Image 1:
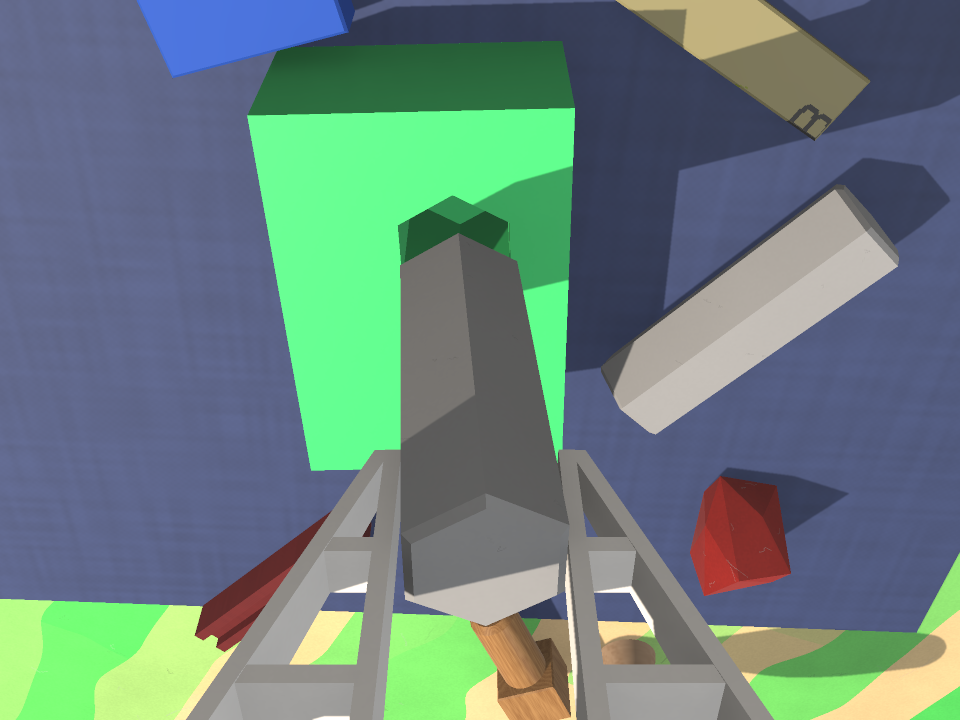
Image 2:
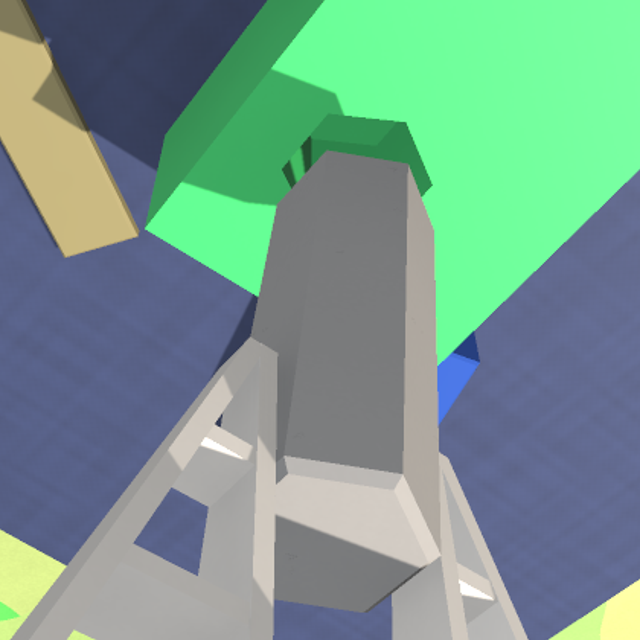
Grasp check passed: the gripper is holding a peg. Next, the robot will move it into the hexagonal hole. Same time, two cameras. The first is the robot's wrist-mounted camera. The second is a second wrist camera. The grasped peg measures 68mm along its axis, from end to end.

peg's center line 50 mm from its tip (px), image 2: x=337, y=432

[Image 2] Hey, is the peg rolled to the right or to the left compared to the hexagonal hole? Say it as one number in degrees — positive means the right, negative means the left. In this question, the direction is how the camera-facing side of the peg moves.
1
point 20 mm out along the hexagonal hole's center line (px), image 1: x=452, y=311
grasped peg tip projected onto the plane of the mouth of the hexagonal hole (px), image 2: x=353, y=173
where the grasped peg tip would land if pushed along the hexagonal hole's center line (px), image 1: x=460, y=252
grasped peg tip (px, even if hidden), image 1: x=459, y=288
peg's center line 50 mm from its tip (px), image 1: x=476, y=474
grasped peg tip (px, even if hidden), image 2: x=356, y=213

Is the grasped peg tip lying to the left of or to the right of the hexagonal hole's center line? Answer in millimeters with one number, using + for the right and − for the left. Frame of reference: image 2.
-1

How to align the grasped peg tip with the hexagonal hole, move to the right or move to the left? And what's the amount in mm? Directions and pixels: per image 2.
right, 1 mm

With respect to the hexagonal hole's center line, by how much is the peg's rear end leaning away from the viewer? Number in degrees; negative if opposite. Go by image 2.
-1

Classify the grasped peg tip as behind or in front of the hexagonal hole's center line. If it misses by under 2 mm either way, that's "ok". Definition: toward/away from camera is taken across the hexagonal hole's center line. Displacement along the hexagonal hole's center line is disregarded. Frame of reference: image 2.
ok
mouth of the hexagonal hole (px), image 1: x=455, y=252
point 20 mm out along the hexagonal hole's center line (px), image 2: x=362, y=244
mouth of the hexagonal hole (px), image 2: x=357, y=177
